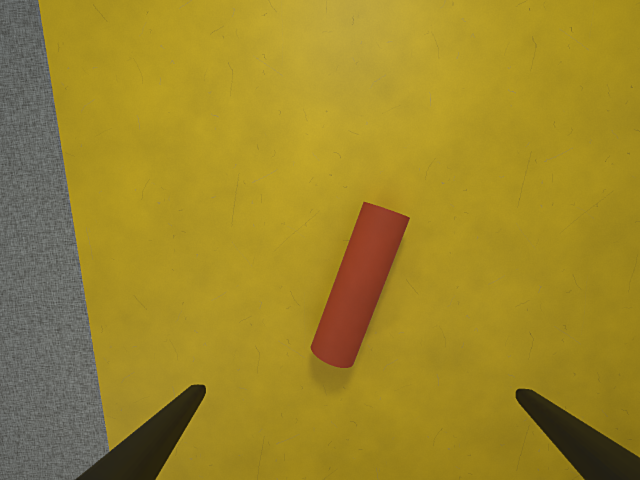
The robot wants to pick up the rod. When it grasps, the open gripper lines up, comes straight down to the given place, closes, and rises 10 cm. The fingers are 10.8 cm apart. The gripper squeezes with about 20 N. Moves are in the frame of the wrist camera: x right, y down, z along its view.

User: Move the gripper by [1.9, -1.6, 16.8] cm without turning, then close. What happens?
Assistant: It's held firmly, and lifts cleanly.

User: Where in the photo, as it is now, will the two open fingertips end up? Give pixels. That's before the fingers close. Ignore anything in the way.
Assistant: [295, 282] and [418, 282]

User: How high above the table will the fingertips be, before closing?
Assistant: 0.8 cm
